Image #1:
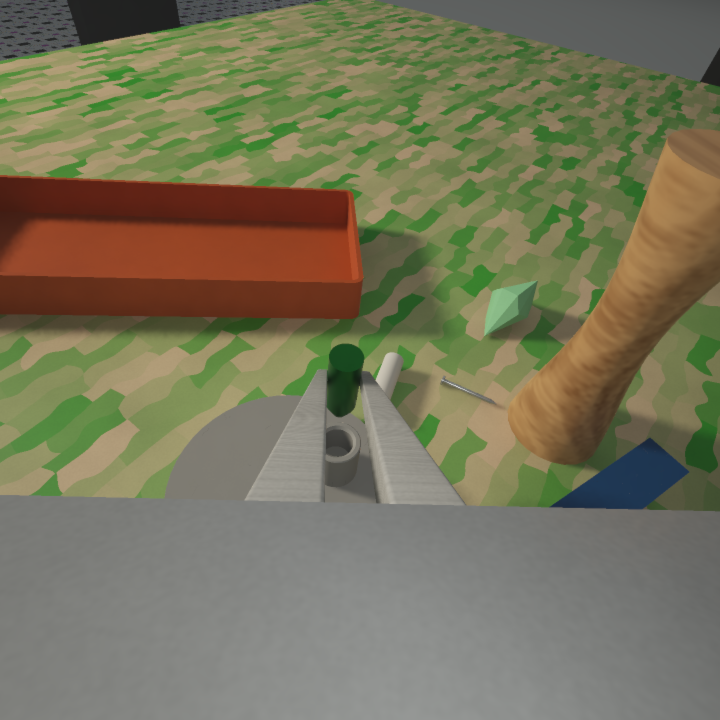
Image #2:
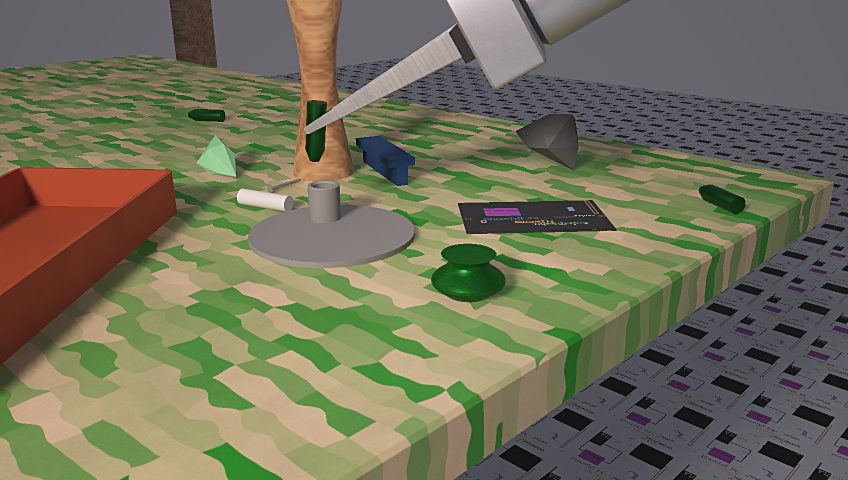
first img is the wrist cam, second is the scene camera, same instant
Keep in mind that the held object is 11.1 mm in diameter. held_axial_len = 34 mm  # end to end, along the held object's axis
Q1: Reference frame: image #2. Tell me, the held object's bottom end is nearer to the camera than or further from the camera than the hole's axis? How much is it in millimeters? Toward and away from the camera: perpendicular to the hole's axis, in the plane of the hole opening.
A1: Further, 1.1 mm

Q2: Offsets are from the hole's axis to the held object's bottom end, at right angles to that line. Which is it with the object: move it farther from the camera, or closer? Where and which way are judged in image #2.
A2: Move it closer to the camera, 1.1 mm.

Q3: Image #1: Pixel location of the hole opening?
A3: (337, 441)

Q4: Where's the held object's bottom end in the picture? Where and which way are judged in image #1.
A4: (339, 411)

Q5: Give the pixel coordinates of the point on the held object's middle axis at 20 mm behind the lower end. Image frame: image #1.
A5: (343, 381)

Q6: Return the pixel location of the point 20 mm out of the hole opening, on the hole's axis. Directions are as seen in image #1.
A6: (340, 411)

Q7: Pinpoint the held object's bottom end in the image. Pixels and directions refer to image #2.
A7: (314, 160)

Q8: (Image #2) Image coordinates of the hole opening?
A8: (323, 184)

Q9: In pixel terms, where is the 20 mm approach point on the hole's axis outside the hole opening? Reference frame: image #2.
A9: (321, 150)

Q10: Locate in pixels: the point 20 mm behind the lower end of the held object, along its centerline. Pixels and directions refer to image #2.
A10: (315, 126)

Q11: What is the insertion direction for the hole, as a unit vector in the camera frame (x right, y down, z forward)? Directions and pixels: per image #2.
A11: [0.00, 0.93, 0.36]

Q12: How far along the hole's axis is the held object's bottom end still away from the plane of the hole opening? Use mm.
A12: 13.9 mm

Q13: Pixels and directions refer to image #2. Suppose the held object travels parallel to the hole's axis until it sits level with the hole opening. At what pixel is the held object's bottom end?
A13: (315, 184)

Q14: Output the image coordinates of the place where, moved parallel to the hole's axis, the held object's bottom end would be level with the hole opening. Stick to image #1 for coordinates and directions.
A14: (337, 431)

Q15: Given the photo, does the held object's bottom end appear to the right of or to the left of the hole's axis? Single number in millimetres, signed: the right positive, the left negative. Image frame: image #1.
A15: -0.4

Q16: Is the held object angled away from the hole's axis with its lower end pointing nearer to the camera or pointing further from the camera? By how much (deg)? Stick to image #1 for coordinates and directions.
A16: Further, 5°

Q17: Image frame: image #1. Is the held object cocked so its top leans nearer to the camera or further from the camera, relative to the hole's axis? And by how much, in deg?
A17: Nearer, 5°
